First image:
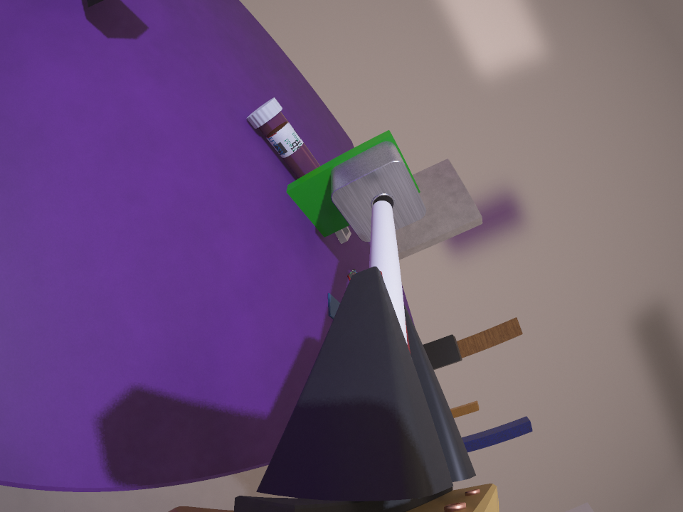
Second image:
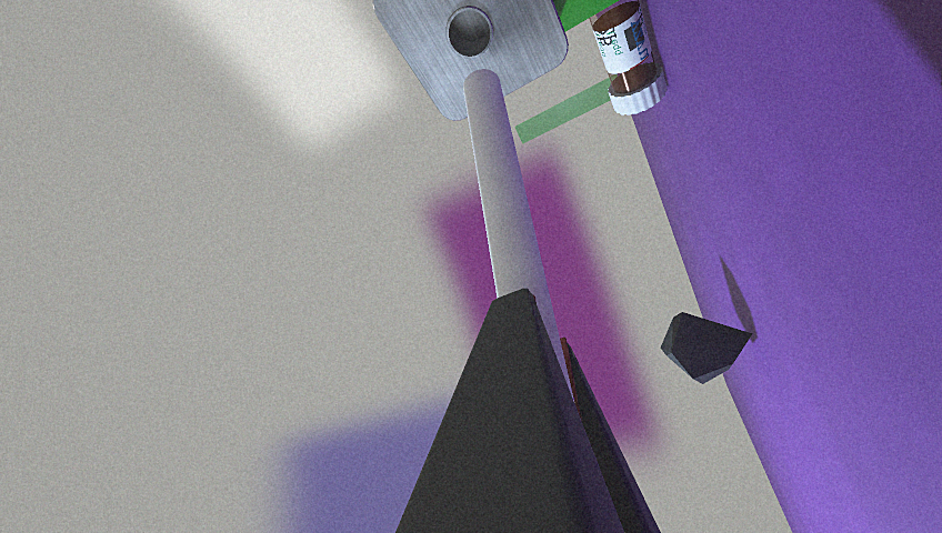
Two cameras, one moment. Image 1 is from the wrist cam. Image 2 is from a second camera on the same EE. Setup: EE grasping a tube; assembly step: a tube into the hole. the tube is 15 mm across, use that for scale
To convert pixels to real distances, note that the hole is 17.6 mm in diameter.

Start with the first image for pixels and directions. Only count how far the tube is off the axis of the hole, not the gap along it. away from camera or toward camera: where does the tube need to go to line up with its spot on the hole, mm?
away from camera, 13 mm
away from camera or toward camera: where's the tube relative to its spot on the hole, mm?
toward camera, 13 mm
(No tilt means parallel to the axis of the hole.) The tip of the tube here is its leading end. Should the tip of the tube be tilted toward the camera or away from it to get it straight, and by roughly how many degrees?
Toward the camera, 16°
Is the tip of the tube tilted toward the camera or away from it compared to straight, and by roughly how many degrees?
Away from the camera, 16°
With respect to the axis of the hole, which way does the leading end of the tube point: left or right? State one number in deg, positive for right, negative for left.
4
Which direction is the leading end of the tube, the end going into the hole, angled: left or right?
right
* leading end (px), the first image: x=382, y=210
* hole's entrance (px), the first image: x=383, y=204
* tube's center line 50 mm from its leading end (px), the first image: x=383, y=241
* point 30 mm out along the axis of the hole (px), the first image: x=389, y=226
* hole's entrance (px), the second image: x=469, y=34
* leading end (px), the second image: x=481, y=86
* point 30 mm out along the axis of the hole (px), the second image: x=466, y=60
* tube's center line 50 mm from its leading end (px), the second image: x=500, y=181
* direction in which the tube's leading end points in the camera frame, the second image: [-0.12, -0.87, 0.48]
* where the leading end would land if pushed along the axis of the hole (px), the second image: x=482, y=63
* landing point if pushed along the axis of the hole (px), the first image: x=377, y=192
